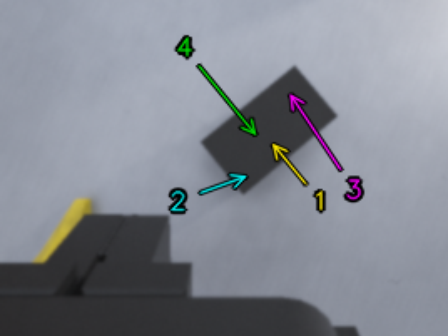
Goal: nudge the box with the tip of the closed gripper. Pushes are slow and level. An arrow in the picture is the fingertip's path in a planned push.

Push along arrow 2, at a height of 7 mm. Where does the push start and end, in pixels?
From (200, 192) to (244, 176)

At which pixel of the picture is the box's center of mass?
(266, 133)

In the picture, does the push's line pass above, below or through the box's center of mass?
Below it

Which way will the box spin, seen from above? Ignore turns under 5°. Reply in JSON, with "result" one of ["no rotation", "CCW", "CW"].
{"result": "CCW"}
